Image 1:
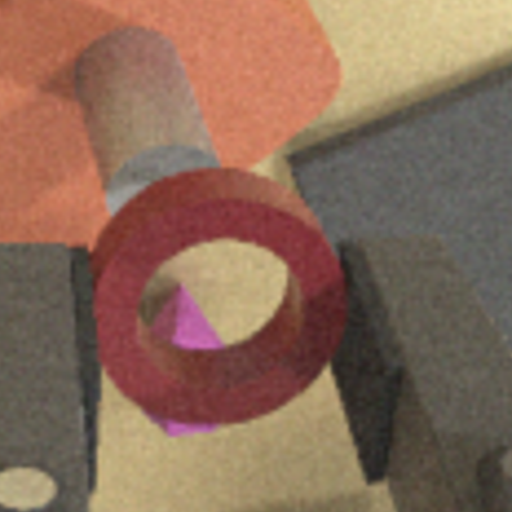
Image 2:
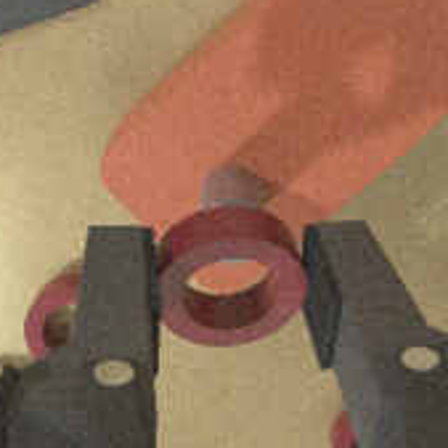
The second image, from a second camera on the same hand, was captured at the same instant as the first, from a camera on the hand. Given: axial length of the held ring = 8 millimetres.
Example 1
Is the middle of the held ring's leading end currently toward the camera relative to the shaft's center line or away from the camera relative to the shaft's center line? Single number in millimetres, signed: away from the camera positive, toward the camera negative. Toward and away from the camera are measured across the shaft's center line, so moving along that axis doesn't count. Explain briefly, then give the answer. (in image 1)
Image 1: leading end at [208, 279], shaft at [165, 190]
Image 2: leading end at [225, 260], shaft at [232, 232]
Let g be the gap along the axis, d the offset away from image 1's camera, and s the offset to the right in image 1
s ≈ 1.3 mm
In image 1 it looks 9.3 mm out along the axis: 0.68 g + 0.73 d = 9.3
In image 2 it looks 4.5 mm out along the axis: 0.36 g - 0.91 d + 0.22 s = 4.5
Solving: g = 13.1 mm, d = 0.5 mm
Answer: +0.5

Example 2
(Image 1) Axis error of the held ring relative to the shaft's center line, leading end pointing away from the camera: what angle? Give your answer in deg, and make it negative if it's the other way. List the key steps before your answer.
Leading end at [208, 279]
10 mm back along its center line: [222, 325]
If it were straight, that would be at [233, 354]
The difference has a component of 25.2 px toward the camera
At about 7.26 px/mm, that's 25.2 / 7.26 = 3.5 mm
Its tail end leans asin(3.5 / 10) = 20° that way, so its leading end points away from the camera
Answer: +20
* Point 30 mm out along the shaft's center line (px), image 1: [236, 410]
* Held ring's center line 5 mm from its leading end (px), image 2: [228, 281]
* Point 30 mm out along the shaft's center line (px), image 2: [235, 305]
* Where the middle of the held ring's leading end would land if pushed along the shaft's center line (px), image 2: [224, 231]
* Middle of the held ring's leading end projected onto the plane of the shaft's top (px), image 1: [179, 190]
